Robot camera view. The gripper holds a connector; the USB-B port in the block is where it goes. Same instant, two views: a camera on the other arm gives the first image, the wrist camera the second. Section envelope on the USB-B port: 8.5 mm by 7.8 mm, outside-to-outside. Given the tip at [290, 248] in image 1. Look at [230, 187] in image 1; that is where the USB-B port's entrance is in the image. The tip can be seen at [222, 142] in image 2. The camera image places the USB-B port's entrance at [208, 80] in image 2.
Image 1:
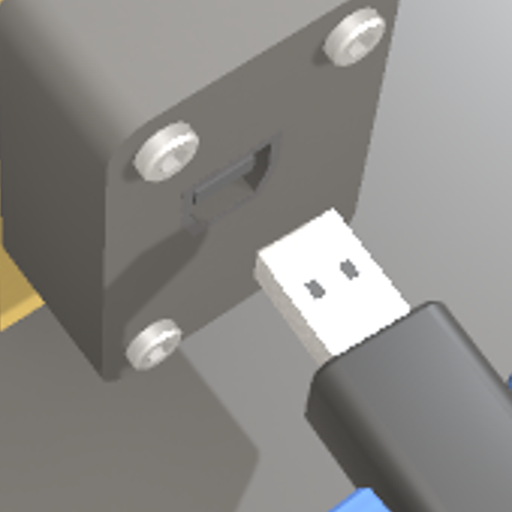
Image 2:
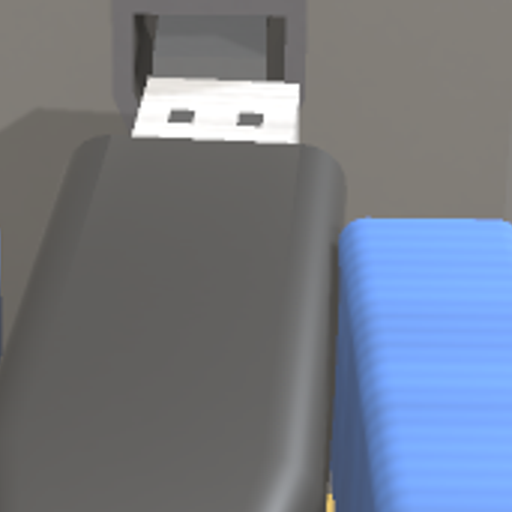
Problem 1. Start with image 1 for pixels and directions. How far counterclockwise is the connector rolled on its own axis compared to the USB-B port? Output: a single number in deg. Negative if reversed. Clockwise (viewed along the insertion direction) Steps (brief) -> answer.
Across its tip, its midline runs from [252, 270] to [327, 227]
Matched to the USB-B port, that would run from [252, 270] to [328, 226]
So it's rolled about 1° clockwise
So: -1
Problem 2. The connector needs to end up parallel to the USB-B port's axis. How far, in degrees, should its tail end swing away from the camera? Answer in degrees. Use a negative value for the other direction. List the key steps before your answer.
If it were straight, the connector would be seen about 71° from end-on
It's seen about 70° from end-on
Its tail end leans 71 - 70 = 1° closer to the camera, so its tip points farther from the camera
So: 1
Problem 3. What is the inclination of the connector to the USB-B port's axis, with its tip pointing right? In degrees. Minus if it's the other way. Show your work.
Tip at [290, 248]
20 mm back along its center line: [425, 430]
If it were straight, that would be at [435, 423]
The difference has a component of 11.4 px left
At about 11.97 px/mm, that's 11.4 / 11.97 = 1.0 mm
Its tail end leans asin(1.0 / 20) = 3° that way, so its tip points right
So: 3
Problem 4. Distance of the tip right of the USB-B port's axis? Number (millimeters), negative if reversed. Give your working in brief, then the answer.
Tip at [290, 248], USB-B port at [230, 187]
Gap along the axis ≈ 7.6 mm
Pushed straight in, it lands at [238, 185]
Its miss has a component of 7.4 px right
Scale that way ≈ 11.31 px/mm
Offset = 7.4 / 11.31 = 0.7 mm
So: 0.7
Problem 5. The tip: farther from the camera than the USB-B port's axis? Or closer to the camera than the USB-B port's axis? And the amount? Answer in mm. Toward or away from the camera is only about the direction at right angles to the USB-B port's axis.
Farther, 1.0 mm
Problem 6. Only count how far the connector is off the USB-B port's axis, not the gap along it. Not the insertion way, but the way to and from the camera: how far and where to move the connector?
1.0 mm closer to the camera
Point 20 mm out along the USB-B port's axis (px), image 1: [371, 358]
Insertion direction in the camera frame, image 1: [-0.59, -0.68, 0.43]
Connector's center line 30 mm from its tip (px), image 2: [171, 404]
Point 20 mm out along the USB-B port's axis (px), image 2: [197, 224]
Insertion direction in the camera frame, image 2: [0.05, -0.45, 0.89]
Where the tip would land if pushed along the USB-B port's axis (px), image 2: [225, 92]
